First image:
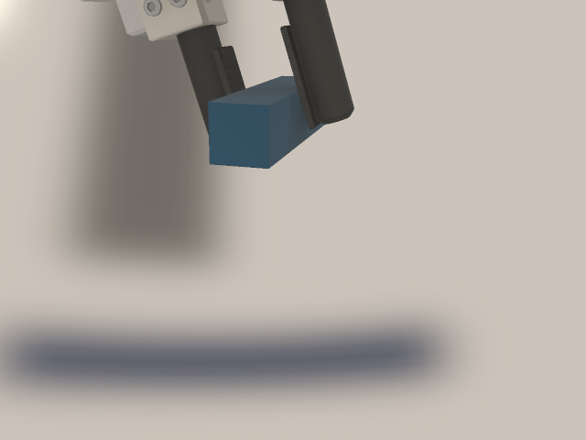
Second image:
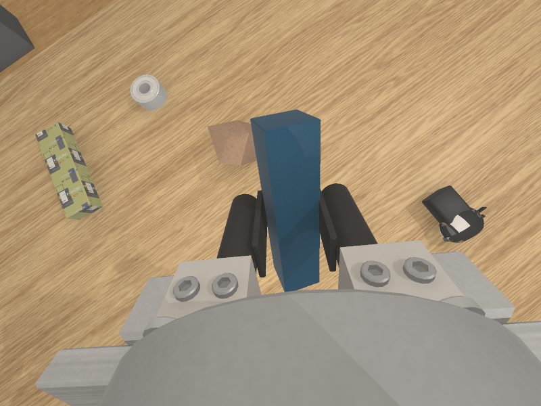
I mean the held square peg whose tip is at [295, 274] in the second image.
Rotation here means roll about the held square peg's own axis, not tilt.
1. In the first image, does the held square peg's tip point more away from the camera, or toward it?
toward
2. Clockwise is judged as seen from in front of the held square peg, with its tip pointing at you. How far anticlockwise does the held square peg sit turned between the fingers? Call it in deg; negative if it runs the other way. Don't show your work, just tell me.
-18
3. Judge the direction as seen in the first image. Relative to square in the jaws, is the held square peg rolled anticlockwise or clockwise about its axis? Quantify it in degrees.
18° clockwise
